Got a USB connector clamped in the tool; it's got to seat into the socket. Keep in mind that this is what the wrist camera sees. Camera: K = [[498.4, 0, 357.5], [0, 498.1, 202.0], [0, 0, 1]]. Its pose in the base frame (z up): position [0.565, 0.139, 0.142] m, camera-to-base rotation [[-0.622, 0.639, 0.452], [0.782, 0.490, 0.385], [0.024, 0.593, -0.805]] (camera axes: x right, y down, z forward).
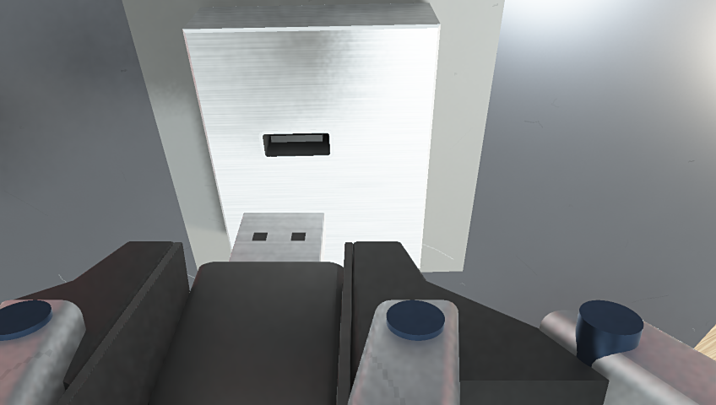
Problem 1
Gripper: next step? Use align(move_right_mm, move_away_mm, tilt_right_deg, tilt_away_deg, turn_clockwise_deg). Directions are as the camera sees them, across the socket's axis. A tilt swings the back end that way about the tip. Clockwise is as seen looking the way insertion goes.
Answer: align(-0.1, 0.1, 2, 0, -1)

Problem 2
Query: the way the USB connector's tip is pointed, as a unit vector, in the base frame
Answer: [-0.01, 0.02, -1.00]

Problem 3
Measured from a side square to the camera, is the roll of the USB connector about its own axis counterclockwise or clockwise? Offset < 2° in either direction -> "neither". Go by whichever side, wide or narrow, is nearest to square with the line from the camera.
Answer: counterclockwise

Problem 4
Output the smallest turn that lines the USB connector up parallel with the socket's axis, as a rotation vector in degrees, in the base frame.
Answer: [-1, -1, 0]

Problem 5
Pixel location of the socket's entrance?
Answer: x=296, y=144

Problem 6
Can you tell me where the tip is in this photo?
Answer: x=285, y=223

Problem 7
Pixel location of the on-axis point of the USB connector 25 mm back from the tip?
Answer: x=258, y=366

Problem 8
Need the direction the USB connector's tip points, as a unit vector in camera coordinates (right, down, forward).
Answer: [0.00, -0.59, 0.81]

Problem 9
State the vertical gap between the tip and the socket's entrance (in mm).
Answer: 24 mm

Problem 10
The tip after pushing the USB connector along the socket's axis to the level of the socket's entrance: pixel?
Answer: x=297, y=144

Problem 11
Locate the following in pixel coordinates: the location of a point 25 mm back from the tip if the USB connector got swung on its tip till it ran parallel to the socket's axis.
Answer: x=264, y=367
